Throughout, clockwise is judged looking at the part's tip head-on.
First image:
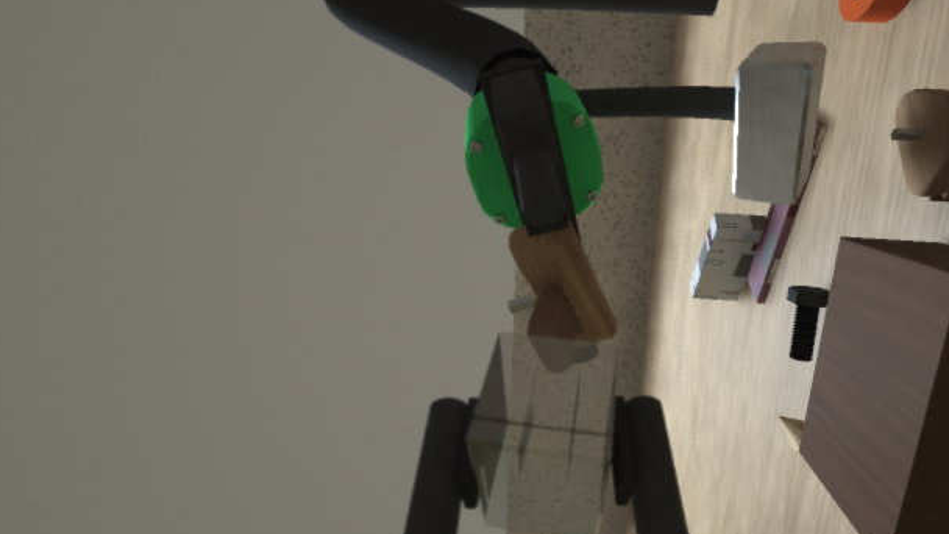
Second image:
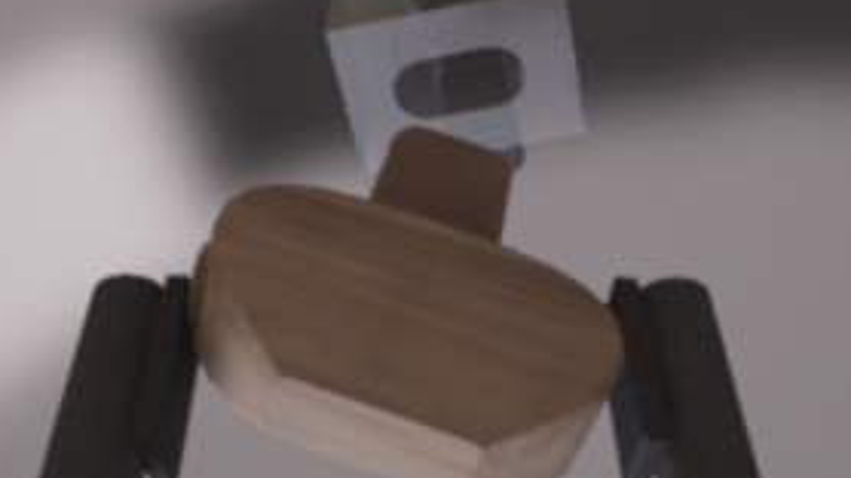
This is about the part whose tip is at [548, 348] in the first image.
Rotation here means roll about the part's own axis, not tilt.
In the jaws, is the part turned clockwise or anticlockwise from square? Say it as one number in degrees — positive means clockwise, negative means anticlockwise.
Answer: -13.9
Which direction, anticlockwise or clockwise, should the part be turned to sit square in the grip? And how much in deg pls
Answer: 13.9° clockwise
